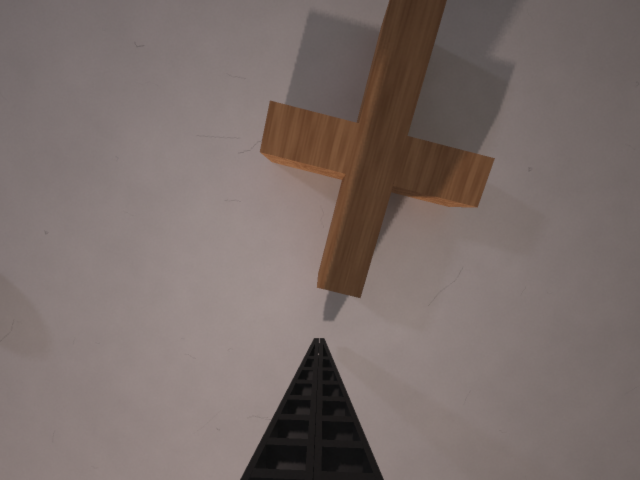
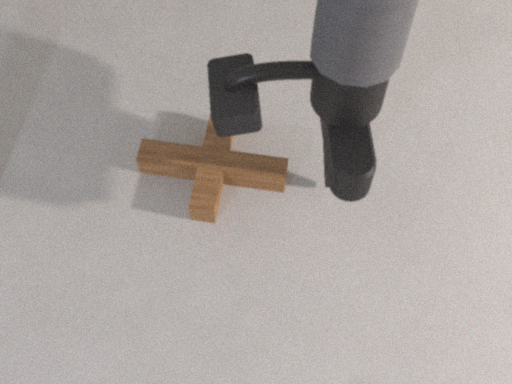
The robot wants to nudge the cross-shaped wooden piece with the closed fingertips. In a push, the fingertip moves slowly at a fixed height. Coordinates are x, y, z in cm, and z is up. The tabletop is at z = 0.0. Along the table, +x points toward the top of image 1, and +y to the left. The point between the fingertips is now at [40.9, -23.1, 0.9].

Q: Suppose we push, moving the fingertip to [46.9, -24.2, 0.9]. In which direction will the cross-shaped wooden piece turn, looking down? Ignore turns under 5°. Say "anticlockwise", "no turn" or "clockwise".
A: no turn
